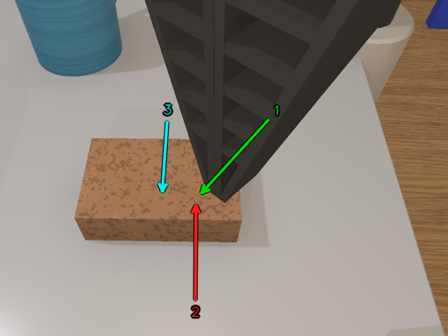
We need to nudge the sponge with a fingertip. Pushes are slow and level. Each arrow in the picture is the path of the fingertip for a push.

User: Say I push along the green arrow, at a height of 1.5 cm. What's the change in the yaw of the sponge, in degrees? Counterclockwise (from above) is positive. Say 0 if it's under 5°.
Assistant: -19
